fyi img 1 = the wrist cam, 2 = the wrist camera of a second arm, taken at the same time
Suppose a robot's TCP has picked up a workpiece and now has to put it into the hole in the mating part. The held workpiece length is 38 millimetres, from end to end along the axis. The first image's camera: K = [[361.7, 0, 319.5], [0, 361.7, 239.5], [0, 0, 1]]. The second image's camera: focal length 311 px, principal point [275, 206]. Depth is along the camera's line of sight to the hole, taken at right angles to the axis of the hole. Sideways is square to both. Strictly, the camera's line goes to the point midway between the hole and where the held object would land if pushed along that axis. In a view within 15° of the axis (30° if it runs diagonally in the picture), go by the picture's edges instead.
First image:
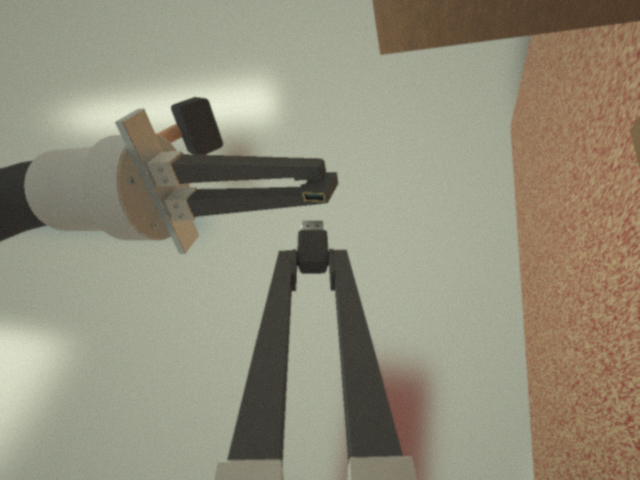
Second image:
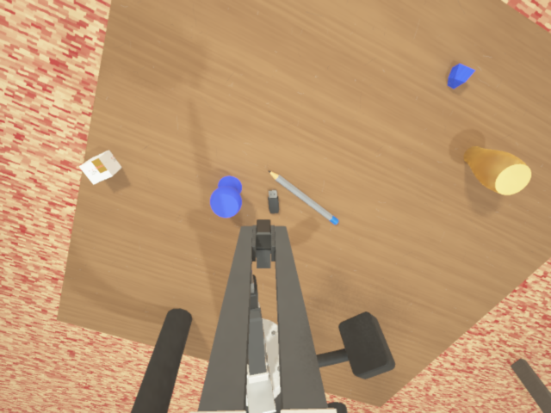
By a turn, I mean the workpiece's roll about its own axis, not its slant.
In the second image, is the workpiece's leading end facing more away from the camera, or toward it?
Toward
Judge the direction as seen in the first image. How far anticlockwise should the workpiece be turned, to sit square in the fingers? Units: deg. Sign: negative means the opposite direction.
0
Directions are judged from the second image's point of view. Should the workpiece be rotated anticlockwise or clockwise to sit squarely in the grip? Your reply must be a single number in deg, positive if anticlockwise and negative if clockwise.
0
